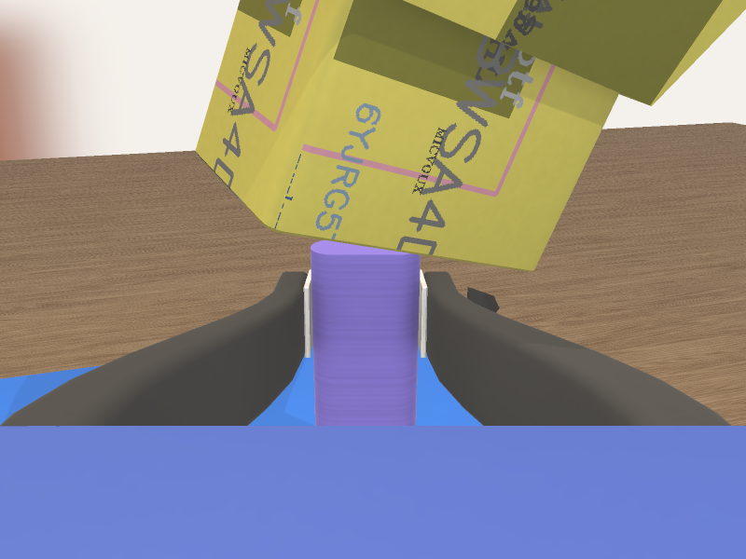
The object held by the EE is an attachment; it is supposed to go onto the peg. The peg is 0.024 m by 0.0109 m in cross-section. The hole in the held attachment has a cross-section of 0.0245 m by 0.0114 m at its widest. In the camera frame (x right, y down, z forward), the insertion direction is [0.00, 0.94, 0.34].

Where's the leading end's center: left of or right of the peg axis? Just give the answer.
right

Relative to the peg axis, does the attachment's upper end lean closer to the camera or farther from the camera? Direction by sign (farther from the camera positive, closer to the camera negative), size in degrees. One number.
0

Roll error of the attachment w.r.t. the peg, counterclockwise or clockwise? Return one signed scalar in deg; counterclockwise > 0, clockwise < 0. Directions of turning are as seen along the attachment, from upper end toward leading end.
32

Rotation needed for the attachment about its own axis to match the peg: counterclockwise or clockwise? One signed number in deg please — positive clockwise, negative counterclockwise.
32

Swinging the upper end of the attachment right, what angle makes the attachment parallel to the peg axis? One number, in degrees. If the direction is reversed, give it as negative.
-21

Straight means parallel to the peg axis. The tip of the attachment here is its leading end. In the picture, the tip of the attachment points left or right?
left

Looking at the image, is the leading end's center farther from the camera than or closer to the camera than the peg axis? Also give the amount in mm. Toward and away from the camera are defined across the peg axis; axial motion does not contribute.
78.2 mm closer

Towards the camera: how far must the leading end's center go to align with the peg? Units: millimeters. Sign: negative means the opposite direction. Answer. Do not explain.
-78.2

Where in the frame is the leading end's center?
[370, 214]

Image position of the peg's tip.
[365, 246]

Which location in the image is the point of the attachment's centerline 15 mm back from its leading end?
[426, 71]

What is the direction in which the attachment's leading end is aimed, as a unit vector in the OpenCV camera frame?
[-0.35, 0.88, 0.31]

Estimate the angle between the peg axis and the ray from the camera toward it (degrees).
72

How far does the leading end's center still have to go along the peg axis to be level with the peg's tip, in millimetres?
29.2 mm

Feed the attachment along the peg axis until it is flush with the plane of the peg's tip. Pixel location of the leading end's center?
[369, 458]

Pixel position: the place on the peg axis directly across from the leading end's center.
[365, 110]
